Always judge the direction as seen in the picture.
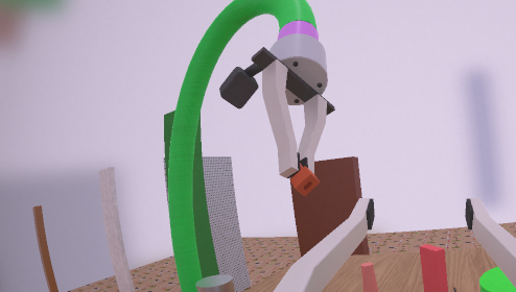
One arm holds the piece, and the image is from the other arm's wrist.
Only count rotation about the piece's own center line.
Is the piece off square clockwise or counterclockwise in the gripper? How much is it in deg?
clockwise, 10°
